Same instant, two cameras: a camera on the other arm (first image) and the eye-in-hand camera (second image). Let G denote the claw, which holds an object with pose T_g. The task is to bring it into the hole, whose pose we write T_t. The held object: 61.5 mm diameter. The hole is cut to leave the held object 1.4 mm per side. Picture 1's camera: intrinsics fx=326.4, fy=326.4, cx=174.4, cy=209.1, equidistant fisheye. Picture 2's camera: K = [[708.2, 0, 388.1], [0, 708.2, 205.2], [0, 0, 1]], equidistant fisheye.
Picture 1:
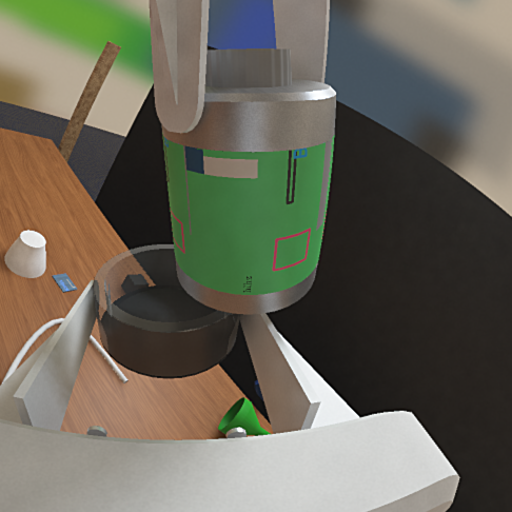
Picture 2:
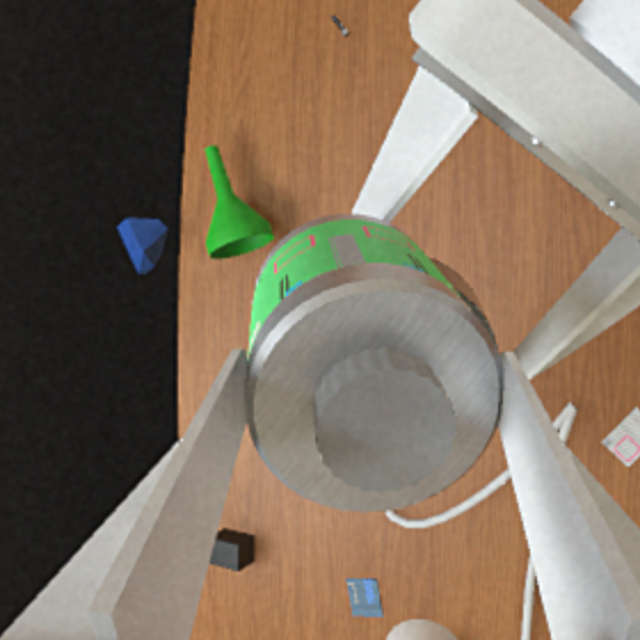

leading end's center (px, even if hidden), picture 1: [246, 267]
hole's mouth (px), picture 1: [168, 279]
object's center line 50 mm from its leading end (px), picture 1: [248, 159]
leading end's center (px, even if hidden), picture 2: [345, 302]
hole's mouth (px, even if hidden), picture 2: [398, 371]
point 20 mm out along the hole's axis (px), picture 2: [399, 395]
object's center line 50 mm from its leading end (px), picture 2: [364, 361]
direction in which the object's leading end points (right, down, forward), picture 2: [-0.15, -0.18, 0.97]
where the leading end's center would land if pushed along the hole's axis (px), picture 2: [347, 287]
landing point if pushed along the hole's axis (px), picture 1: [241, 298]

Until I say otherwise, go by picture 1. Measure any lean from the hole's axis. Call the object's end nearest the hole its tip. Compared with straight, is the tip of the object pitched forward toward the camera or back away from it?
The tip is pitched back away from the camera.

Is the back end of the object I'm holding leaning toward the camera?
Yes.

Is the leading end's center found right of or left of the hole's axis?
right

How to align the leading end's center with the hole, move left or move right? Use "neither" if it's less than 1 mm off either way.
left

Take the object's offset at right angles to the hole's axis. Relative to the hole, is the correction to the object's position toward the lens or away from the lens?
Away from the lens

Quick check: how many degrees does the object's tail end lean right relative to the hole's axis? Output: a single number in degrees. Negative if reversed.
-5.5
